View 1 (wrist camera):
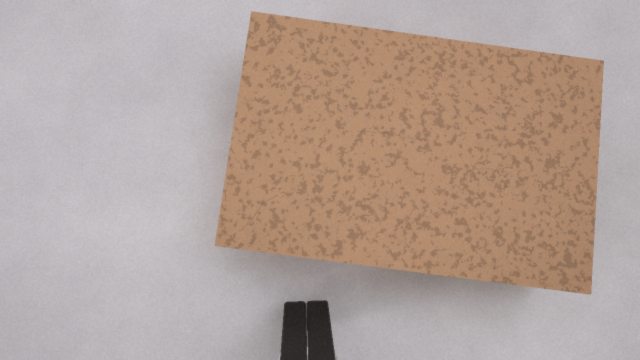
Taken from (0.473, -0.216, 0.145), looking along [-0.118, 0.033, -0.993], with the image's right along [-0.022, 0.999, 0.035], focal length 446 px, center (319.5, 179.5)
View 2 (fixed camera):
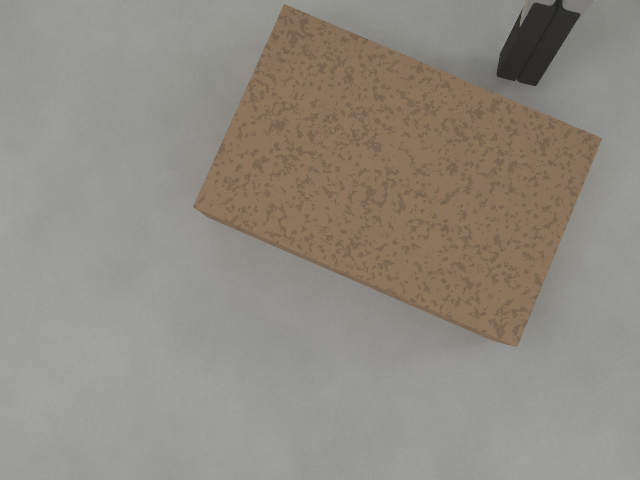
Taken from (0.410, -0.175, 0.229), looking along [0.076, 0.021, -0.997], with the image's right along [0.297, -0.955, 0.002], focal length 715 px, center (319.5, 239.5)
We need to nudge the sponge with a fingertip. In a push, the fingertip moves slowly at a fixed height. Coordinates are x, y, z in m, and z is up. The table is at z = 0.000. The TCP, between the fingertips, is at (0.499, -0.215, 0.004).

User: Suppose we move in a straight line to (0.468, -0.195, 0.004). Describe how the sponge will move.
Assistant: It slides along with almost no turn.

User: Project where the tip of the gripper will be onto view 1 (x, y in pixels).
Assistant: (371, 216)
